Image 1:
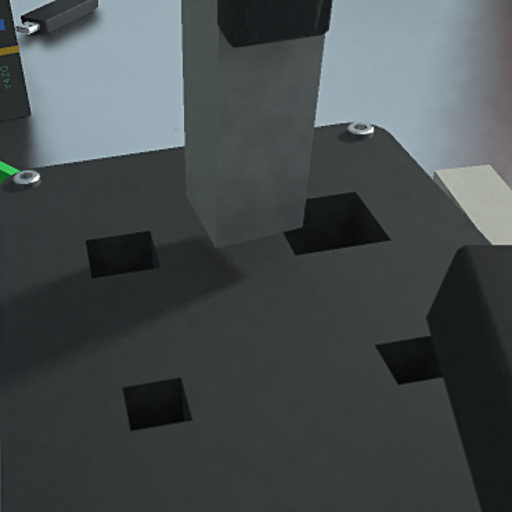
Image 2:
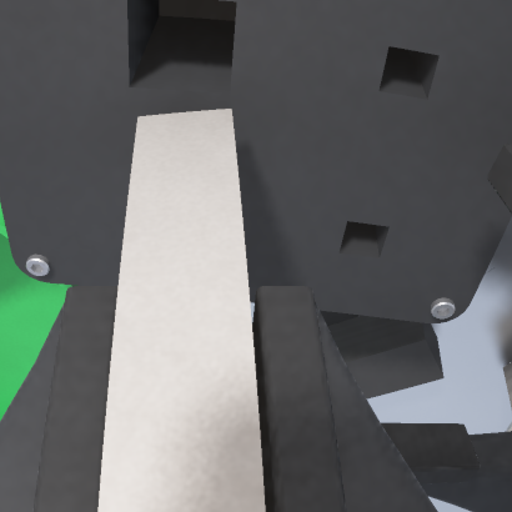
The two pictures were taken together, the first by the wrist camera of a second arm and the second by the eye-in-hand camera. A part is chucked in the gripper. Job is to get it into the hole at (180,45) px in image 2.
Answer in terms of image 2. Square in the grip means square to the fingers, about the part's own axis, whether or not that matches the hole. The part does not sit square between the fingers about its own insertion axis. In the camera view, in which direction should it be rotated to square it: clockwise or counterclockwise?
Clockwise
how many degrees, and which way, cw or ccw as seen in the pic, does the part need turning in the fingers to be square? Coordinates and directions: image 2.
6° cw
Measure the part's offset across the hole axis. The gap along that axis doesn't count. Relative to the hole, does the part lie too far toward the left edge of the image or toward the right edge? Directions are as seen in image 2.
It lies too far toward the right edge.
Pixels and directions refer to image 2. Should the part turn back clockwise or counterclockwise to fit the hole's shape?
clockwise
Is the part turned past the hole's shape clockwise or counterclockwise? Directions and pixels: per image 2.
counterclockwise
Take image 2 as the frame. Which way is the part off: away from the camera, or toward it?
away
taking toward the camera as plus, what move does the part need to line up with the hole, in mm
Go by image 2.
+14.0 mm
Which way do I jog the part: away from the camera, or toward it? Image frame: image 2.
toward
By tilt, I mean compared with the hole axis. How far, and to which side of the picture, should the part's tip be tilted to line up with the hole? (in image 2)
6° to the right
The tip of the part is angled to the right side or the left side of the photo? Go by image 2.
It is angled to the left side.
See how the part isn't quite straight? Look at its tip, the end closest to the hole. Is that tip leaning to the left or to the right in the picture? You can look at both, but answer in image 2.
Left
